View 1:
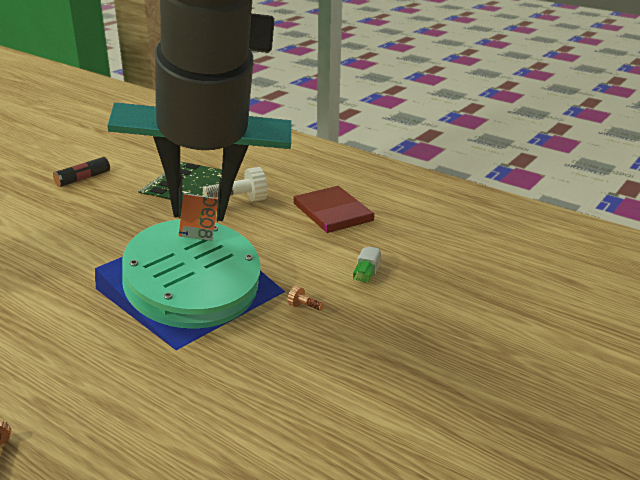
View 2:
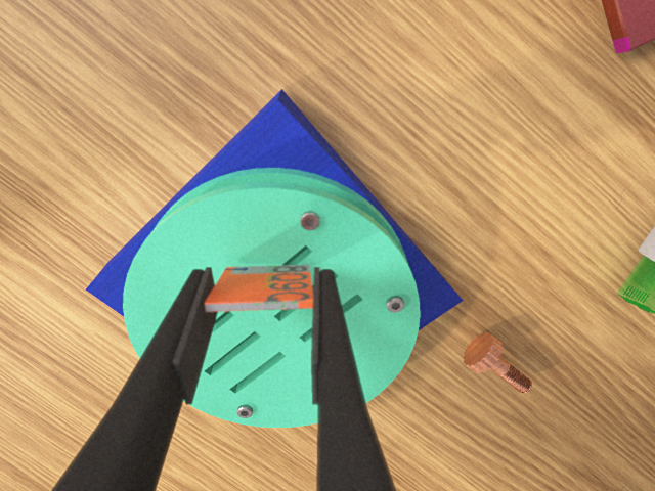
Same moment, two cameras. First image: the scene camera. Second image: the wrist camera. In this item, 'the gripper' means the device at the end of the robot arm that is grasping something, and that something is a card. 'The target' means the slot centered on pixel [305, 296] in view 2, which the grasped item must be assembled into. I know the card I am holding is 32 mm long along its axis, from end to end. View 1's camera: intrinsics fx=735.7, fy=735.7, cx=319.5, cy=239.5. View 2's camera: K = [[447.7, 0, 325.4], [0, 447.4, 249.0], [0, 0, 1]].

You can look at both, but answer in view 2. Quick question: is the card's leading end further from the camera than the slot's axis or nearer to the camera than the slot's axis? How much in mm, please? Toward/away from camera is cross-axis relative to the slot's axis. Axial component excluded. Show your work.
View 2: leading end at (268, 268), slot at (305, 296)
View 1: leading end at (195, 238), slot at (209, 251)
Let g be the gap along the axis, d the offset away from view 2's camera, and s the offset to the right in view 2
s ≈ -11.8 mm
In view 2 it looks -7.7 mm out along the axis: 0.56 g + 0.82 d + 0.06 s = -7.7
In view 1 it looks 8.8 mm out along the axis: 0.76 g - 0.64 d - 0.09 s = 8.8
Solving: g = 1.9 mm, d = -9.8 mm
So: 9.8 mm nearer
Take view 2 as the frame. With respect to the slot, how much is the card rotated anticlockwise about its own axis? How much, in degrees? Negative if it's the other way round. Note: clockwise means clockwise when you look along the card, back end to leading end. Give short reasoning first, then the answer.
Across its leading end, its midline runs from (226, 270) to (309, 267)
Matched to the slot, that would run from (238, 296) to (298, 241)
So it's rolled about 42° clockwise
So: -42
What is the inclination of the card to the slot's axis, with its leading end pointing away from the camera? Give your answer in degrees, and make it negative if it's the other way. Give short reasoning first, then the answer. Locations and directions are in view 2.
If it were straight, the card would be seen about 31° from end-on
It's seen about 15° from end-on
Its back end leans 31 - 15 = 16° nearer to the camera, so its leading end points further from the camera
So: +16
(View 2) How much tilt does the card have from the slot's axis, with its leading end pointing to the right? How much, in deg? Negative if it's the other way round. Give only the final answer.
-1
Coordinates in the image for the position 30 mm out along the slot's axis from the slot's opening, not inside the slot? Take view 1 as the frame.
(212, 218)
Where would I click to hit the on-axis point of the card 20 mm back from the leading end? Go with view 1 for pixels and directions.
(198, 212)
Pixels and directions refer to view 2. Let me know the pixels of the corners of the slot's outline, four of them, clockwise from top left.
(273, 316), (332, 270), (338, 276), (280, 321)
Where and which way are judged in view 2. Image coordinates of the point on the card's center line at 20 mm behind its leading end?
(263, 289)
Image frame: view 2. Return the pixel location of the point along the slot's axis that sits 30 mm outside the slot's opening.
(303, 365)
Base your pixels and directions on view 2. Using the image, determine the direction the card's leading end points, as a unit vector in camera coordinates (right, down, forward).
[-0.06, -0.21, 0.97]
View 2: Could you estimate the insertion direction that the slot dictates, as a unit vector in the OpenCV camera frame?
[-0.02, -0.47, 0.88]
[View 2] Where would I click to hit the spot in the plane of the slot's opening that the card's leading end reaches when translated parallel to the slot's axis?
(268, 265)
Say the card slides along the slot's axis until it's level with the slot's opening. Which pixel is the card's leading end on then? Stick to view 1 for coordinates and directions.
(195, 240)
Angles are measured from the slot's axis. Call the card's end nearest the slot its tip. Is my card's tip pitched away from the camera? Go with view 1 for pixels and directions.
No.
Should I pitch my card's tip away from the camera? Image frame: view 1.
Yes.
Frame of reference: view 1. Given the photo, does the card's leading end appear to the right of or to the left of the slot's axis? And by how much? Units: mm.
10.1 mm left
